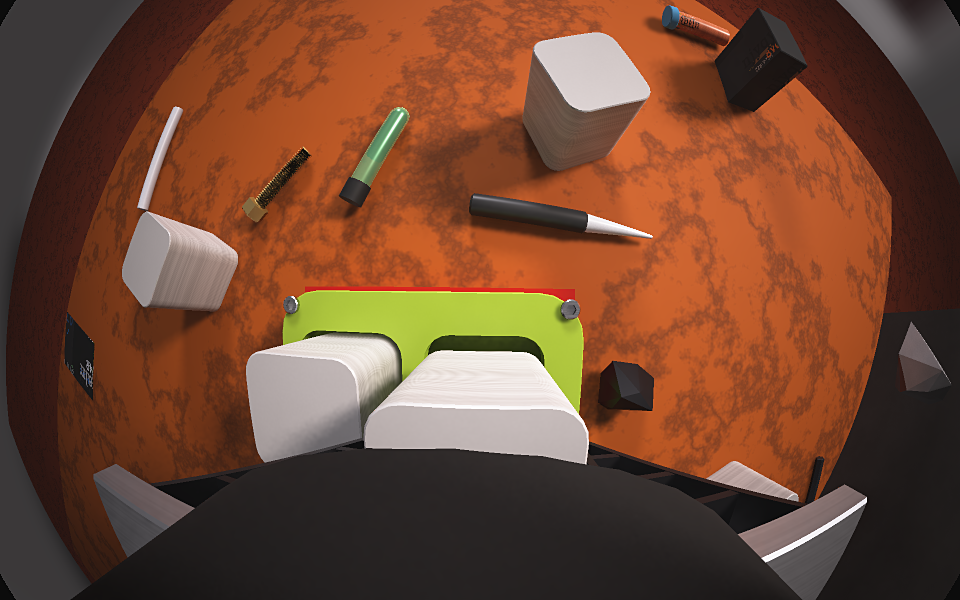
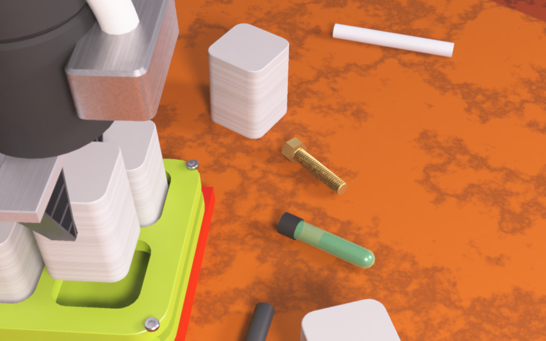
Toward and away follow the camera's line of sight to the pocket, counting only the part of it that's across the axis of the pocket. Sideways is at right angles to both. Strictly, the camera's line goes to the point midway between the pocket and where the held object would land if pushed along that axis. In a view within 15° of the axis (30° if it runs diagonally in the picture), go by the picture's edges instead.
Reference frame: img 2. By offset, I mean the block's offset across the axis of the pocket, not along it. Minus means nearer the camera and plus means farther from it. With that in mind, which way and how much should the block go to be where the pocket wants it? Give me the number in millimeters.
-0.6 mm

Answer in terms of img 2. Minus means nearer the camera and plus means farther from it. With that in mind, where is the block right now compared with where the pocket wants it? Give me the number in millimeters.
+0.6 mm
